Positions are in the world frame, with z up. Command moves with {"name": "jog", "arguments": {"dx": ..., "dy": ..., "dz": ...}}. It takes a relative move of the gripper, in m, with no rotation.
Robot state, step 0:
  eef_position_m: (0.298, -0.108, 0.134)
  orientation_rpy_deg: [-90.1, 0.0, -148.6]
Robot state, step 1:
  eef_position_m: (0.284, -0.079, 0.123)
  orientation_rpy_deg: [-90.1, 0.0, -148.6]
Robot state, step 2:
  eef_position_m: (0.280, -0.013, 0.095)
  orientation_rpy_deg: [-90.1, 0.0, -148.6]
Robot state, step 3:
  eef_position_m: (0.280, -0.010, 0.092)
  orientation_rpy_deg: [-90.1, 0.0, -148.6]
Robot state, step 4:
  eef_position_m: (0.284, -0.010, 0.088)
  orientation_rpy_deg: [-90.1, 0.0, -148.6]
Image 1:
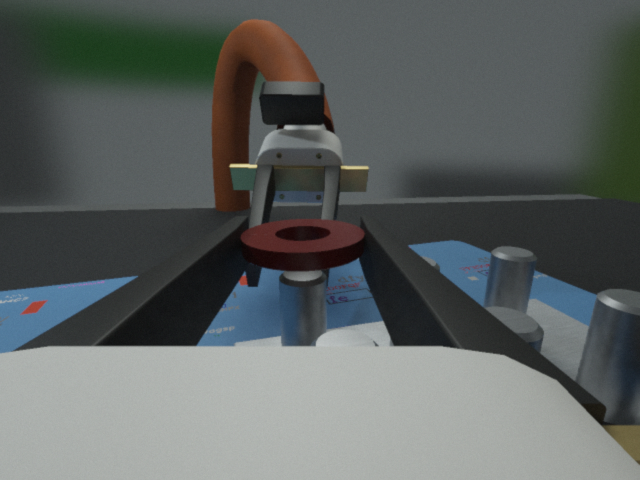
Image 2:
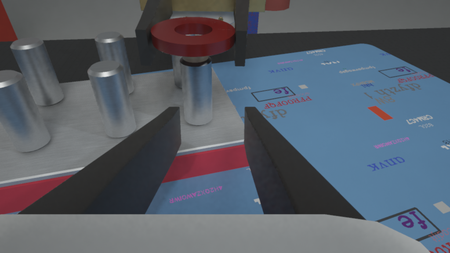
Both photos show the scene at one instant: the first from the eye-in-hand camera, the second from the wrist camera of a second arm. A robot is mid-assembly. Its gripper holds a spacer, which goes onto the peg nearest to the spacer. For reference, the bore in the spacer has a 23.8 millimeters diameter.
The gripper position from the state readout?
(0.284, -0.010, 0.088)
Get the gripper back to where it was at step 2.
{"name": "jog", "arguments": {"dx": -0.004, "dy": -0.003, "dz": 0.007}}
